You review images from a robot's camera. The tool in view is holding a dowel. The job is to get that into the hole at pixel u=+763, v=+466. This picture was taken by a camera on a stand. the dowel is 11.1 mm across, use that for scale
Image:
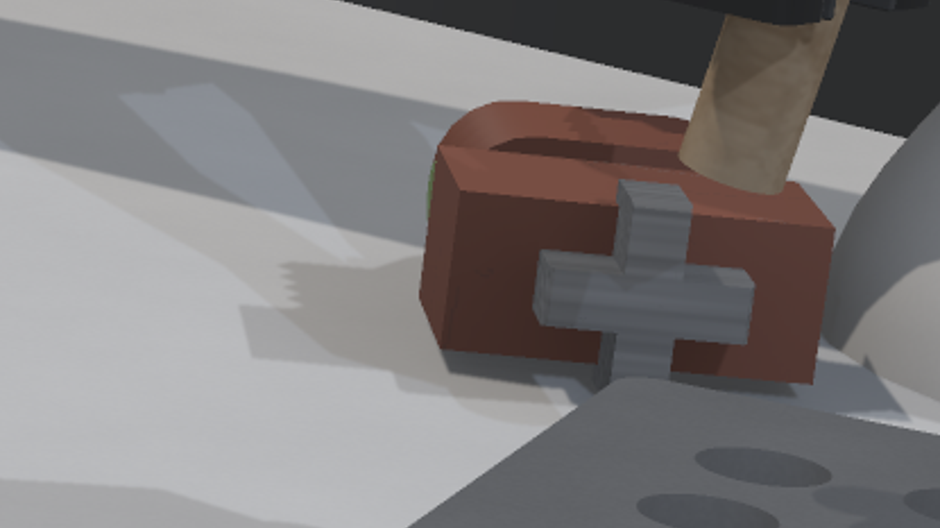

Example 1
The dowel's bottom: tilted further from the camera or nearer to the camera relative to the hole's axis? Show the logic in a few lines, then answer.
If it were straight, the dowel would be seen about 79° from end-on
It's seen about 76° from end-on
Its top leans 79 - 76 = 3° nearer to the camera, so its bottom points further from the camera
Answer: Further
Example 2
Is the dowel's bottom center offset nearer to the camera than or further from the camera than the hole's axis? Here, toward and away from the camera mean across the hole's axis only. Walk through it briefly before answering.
Bottom at (730, 172), hole at (763, 466)
Gap along the axis ≈ 31.3 mm
Pushed straight in, it lands at (688, 470)
Its miss has a component of 14.6 px nearer to the camera
Scale that way ≈ 2.47 px/mm
Offset = 14.6 / 2.47 = 5.9 mm
Answer: Nearer
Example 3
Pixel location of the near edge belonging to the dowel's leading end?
(727, 185)
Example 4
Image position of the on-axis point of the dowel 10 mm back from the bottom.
(762, 80)
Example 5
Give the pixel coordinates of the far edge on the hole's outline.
(765, 449)
